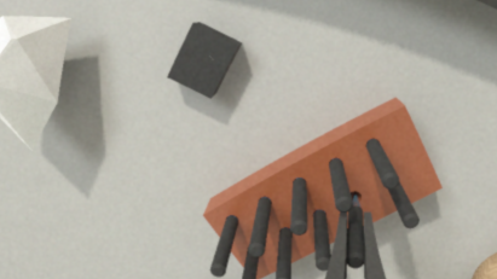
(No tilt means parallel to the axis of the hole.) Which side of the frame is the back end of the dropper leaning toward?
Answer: Left
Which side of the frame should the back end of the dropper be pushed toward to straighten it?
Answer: Right
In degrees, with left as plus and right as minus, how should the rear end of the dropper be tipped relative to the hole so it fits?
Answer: -6°
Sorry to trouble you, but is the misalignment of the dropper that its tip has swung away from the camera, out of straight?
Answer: Yes
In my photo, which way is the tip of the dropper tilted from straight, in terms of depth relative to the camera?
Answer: Away from the camera
